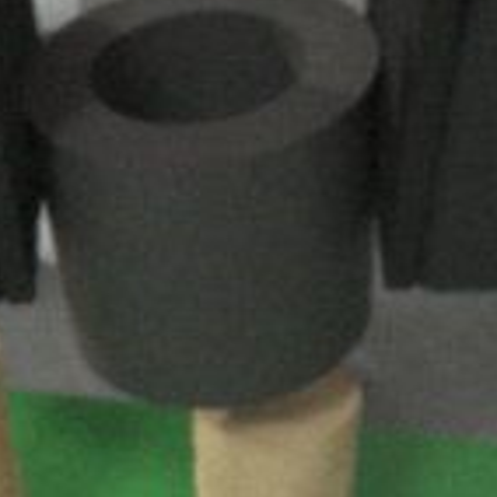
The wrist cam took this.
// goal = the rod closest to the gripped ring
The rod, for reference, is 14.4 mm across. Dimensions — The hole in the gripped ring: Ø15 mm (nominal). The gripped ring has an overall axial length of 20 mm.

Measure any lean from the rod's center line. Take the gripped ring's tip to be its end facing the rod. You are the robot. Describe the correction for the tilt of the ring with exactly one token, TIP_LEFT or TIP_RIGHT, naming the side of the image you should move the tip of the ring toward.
TIP_LEFT

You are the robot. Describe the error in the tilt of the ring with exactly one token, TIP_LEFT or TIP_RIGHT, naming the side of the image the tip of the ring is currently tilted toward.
TIP_RIGHT

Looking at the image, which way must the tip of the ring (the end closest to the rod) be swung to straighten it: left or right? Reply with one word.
left

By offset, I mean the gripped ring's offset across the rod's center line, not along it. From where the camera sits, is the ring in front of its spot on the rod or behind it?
behind

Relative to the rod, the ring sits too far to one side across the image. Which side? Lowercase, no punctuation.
left

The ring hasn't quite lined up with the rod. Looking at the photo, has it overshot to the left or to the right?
It has overshot to the left.

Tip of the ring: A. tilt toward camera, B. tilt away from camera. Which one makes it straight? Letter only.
A

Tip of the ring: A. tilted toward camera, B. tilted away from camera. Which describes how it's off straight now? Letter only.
B
